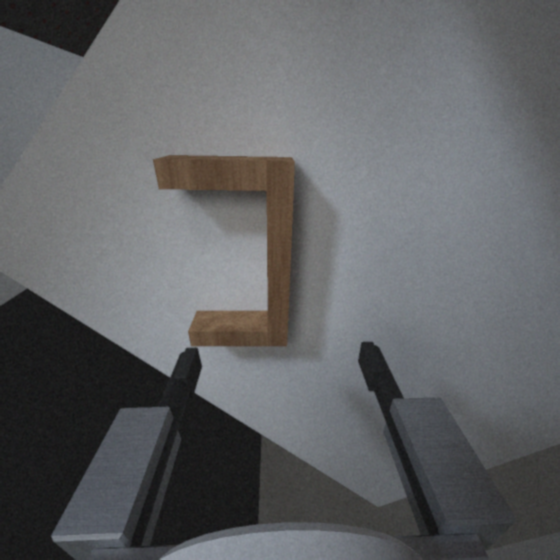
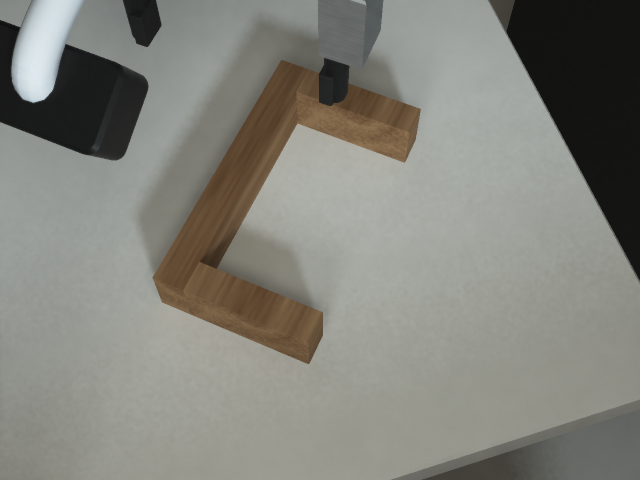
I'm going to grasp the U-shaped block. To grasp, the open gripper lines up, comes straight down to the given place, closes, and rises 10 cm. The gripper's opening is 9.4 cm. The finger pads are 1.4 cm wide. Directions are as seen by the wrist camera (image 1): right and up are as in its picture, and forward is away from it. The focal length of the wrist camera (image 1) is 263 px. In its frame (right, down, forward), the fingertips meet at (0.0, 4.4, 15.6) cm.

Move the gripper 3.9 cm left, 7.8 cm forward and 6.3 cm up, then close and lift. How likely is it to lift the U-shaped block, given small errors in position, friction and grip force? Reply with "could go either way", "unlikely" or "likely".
could go either way
